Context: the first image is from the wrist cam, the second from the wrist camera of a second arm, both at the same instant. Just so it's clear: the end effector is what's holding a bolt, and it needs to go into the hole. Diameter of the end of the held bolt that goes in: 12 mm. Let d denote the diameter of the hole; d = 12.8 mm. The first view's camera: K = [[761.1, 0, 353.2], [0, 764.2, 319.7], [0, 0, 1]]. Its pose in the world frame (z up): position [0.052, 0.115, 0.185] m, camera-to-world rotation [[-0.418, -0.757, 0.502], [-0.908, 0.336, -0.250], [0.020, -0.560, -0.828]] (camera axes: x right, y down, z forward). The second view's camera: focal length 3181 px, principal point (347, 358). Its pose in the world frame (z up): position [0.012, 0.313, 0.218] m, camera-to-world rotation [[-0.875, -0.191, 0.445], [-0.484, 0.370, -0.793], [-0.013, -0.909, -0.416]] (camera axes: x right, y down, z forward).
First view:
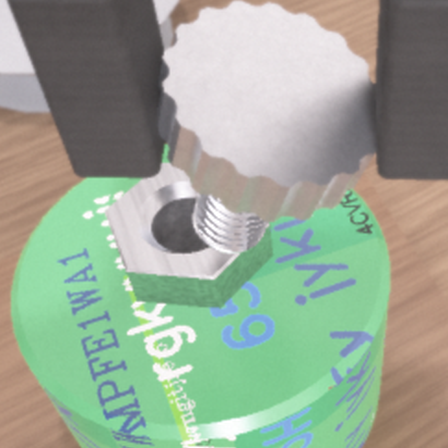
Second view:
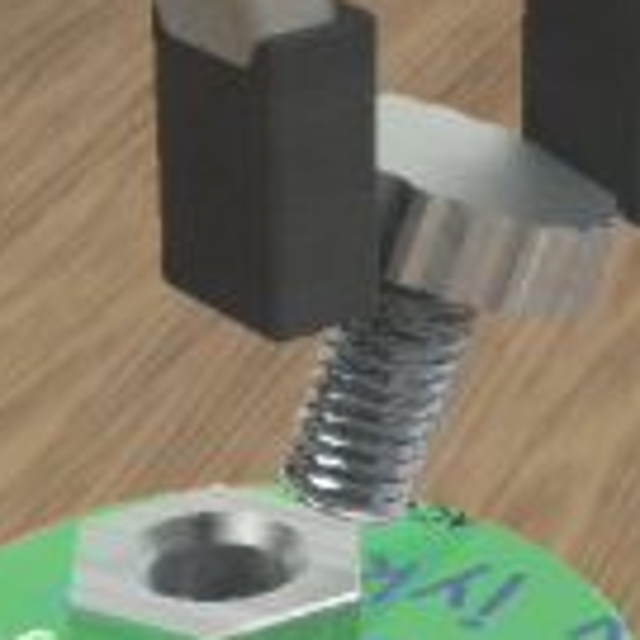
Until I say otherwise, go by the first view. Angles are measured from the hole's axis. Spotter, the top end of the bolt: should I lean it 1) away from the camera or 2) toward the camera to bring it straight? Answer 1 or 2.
1

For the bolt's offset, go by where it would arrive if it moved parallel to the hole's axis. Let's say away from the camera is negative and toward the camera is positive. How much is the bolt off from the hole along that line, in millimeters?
+8.7 mm

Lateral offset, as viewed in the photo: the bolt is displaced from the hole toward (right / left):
Right

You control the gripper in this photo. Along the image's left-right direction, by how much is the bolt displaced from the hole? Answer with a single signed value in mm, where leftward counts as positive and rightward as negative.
-6.5 mm

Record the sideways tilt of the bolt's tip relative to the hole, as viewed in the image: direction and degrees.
Left, 16°

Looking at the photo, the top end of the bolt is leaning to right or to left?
right
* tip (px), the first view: (228, 223)
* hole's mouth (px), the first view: (186, 216)
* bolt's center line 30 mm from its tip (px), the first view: (274, 102)
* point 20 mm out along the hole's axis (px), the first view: (164, 127)
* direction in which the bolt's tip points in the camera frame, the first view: [-0.34, 0.41, 0.85]
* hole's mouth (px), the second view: (215, 555)
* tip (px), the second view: (337, 495)
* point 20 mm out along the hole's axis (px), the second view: (208, 349)
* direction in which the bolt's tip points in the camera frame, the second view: [-0.33, 0.89, 0.32]
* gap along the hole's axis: 6.1 mm
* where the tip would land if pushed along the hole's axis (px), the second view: (338, 556)
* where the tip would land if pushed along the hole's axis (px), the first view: (232, 247)
